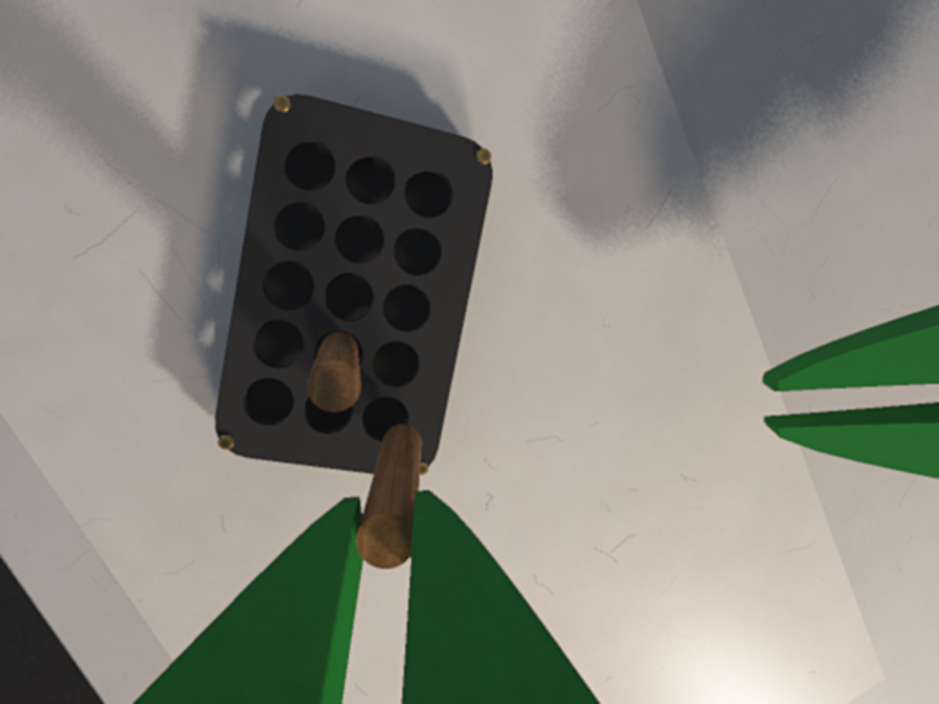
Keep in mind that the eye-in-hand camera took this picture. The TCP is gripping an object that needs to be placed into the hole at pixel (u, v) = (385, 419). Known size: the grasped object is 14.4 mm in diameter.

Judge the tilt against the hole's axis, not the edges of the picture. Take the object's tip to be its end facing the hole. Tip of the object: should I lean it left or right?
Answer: Left.
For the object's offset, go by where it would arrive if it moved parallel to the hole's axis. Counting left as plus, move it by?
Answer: 3.7 mm
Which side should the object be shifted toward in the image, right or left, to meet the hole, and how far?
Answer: Left, 3.7 mm
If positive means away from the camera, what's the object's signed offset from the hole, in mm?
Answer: +7.4 mm
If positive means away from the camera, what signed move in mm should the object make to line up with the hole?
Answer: -7.4 mm
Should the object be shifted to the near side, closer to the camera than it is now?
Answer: Yes
